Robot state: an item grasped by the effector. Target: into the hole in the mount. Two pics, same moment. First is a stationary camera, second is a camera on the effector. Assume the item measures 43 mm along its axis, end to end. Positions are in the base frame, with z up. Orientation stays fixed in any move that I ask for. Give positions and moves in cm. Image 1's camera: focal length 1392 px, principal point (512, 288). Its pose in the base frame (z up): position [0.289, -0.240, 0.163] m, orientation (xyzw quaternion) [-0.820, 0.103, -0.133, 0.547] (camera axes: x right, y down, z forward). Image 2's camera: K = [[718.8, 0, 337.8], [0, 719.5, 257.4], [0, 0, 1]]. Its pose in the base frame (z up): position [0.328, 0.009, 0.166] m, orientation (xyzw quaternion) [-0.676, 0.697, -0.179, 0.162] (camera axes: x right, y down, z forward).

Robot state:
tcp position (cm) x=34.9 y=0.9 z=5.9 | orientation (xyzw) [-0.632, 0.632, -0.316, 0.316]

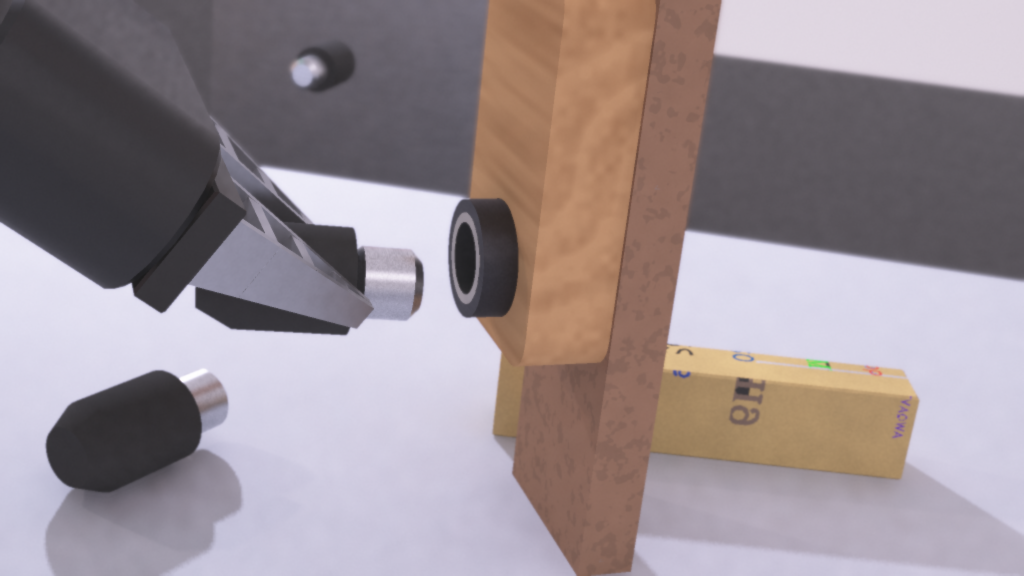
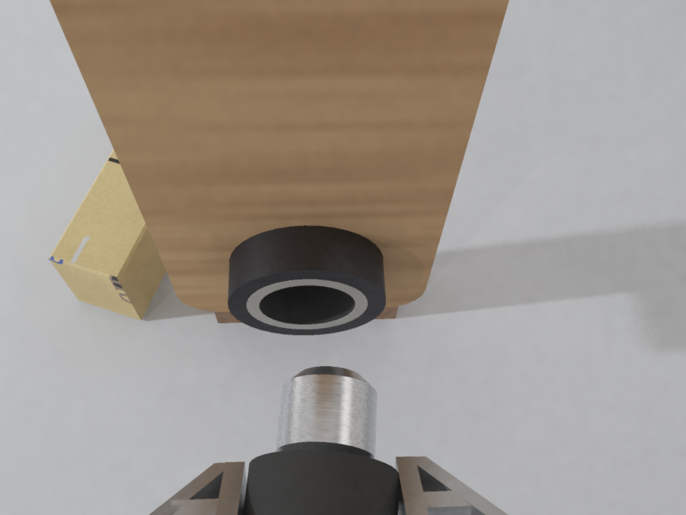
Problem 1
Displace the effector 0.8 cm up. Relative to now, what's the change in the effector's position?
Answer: x=0.0 y=0.0 z=0.8
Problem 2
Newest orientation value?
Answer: [-0.632, 0.632, -0.316, 0.316]
